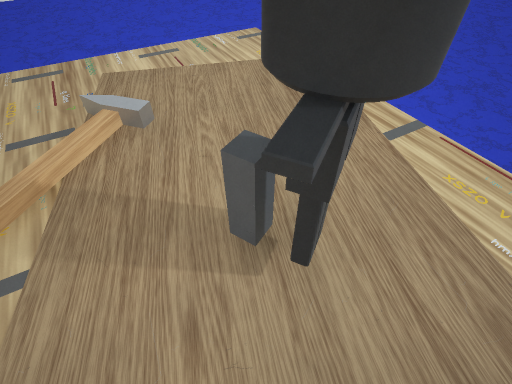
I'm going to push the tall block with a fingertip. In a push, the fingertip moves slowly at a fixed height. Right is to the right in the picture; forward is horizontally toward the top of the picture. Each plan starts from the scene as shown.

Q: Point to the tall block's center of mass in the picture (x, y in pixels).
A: (250, 192)

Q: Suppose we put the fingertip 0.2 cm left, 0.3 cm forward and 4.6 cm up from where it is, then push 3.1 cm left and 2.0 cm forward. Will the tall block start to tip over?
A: Yes

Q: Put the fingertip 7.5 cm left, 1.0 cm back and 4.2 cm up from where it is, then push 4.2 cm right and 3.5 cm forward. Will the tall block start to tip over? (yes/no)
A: yes
